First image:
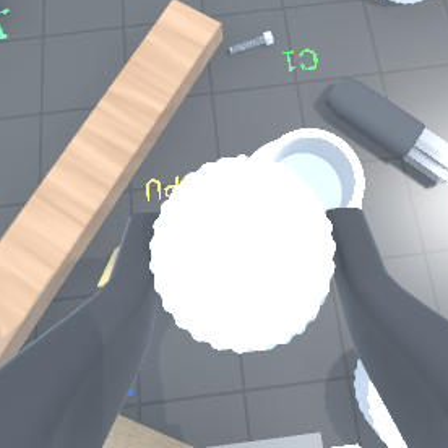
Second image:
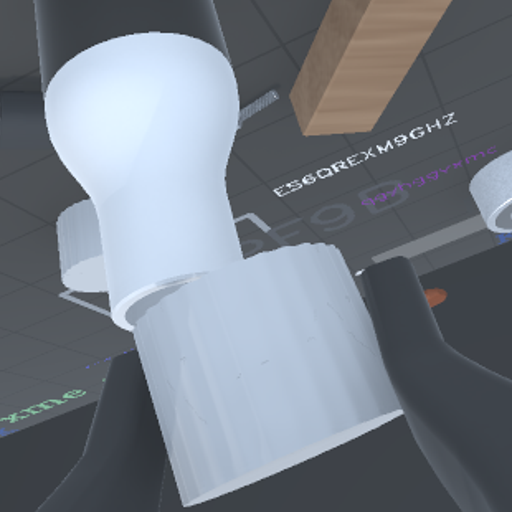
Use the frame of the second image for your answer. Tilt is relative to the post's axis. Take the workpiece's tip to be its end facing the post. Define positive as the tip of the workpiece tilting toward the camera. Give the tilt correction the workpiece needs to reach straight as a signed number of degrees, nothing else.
-5.0

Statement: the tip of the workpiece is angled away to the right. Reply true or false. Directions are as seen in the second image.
false

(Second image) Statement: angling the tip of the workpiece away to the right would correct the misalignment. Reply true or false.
true

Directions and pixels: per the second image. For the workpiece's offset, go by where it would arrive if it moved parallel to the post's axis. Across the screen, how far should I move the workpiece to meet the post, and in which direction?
7.9 mm to the left

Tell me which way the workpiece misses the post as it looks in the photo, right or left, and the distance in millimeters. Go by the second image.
Right, 7.9 millimeters

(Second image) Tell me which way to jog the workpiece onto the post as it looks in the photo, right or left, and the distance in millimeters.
Left, 7.9 millimeters

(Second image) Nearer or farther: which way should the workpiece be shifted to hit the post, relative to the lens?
Farther

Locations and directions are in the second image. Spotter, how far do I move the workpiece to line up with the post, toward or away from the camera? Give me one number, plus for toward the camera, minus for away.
-19.0 mm

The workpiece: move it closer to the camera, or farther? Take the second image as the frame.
Farther
